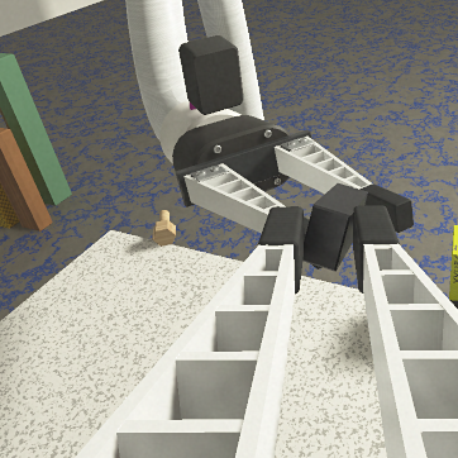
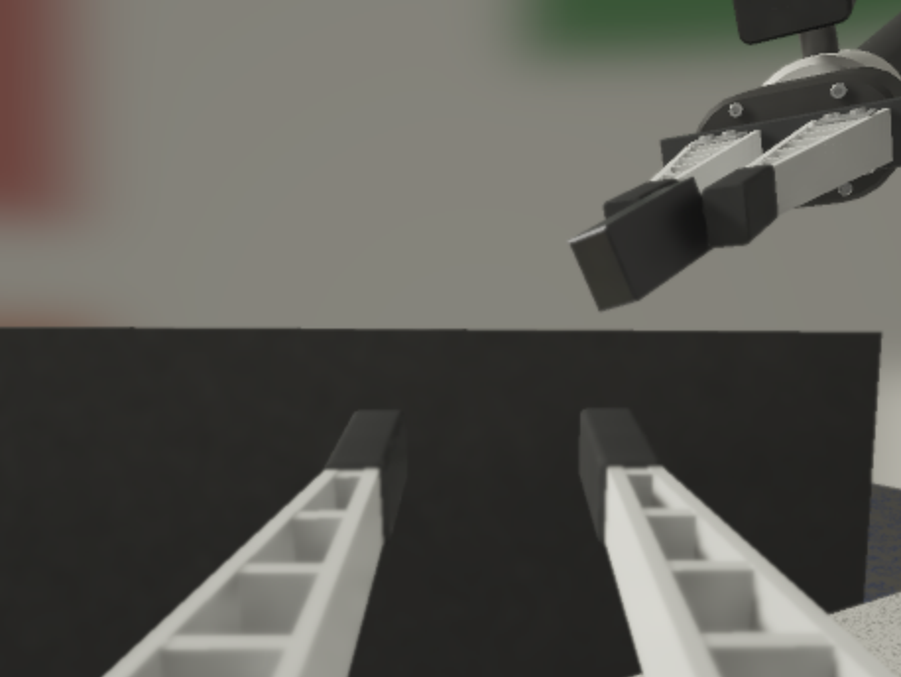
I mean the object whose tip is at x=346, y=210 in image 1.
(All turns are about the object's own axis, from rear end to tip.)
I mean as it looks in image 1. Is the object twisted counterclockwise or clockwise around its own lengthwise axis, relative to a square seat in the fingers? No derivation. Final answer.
Clockwise
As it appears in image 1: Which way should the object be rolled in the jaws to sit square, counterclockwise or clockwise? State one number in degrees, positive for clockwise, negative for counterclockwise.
-15
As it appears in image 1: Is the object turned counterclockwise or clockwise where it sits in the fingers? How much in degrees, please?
15° clockwise
